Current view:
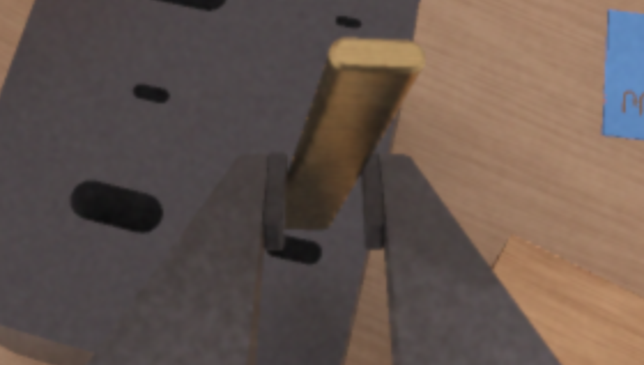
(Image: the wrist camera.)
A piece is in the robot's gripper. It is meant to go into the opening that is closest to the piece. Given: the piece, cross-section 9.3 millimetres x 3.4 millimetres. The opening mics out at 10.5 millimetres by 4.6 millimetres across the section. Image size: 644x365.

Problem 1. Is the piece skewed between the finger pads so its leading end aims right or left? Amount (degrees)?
6.9° left

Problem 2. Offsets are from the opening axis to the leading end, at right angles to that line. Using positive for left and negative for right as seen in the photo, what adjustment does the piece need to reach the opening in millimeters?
+2 mm

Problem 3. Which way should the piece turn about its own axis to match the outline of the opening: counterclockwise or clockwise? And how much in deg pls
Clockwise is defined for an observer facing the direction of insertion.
12.7° clockwise

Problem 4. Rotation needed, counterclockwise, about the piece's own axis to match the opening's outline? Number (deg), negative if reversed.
-12.7

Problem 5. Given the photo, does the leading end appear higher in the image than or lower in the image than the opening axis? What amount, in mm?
2 mm lower

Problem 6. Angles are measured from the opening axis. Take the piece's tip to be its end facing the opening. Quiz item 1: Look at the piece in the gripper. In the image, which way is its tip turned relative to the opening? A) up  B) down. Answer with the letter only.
A

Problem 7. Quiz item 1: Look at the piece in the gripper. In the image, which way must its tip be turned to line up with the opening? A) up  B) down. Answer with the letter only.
B

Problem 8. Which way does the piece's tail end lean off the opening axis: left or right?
right

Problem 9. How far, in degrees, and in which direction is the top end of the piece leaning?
6.9° to the right
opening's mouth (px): (293, 249)
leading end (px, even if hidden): (301, 220)
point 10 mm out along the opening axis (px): (291, 235)

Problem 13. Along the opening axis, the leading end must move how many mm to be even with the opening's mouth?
Can't tell exactly when looking along the axis: probably 21 to 42 mm. A look from the side would help.
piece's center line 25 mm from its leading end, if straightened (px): (298, 172)
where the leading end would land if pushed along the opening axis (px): (304, 258)
